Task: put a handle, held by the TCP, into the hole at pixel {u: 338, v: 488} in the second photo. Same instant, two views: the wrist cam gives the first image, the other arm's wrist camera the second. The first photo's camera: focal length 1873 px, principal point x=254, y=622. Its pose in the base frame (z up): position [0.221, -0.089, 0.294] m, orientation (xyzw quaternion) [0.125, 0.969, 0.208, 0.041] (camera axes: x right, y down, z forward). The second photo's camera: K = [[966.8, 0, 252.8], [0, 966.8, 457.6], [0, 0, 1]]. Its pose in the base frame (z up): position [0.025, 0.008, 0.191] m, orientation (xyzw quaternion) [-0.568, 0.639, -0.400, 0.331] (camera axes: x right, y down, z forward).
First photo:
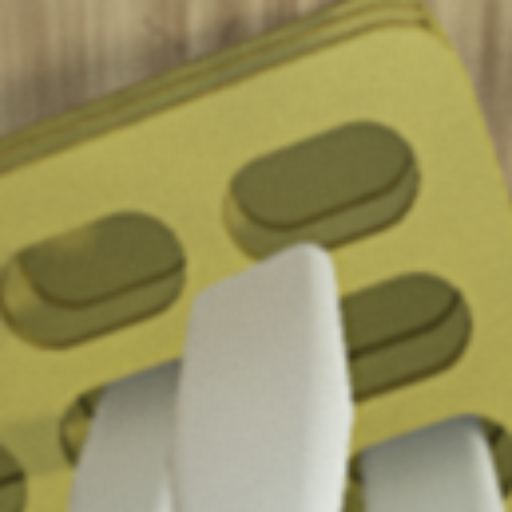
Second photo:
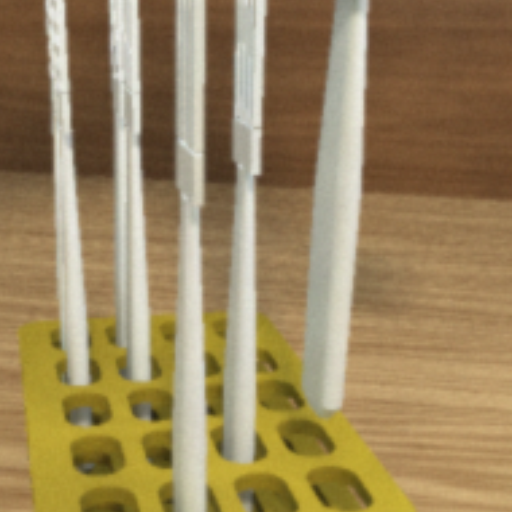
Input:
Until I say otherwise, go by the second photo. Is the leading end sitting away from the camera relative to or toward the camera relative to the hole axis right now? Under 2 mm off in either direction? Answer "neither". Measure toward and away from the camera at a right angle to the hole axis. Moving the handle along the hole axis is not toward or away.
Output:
away

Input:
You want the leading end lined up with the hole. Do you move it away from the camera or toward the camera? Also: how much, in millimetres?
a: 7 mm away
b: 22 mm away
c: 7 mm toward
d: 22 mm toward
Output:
c

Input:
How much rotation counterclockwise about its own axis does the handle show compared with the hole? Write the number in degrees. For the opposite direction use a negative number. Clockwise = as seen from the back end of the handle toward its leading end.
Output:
+5

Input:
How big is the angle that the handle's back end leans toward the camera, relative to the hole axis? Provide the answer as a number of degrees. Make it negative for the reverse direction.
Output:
+1
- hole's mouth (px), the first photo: x=320, y=194
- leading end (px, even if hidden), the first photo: x=261, y=284
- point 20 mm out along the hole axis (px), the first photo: x=321, y=232
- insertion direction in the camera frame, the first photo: [0.03, -0.41, 0.91]
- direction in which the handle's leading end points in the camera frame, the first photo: [0.01, -0.41, 0.91]
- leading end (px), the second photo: x=320, y=409
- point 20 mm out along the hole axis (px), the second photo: x=344, y=415
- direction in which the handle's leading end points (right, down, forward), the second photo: [-0.04, 0.88, 0.48]
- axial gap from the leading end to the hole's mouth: 18 mm
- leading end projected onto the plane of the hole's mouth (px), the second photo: x=316, y=473
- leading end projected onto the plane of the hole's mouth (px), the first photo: x=265, y=246

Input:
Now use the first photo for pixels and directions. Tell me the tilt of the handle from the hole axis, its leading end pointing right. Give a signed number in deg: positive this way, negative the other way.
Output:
-1
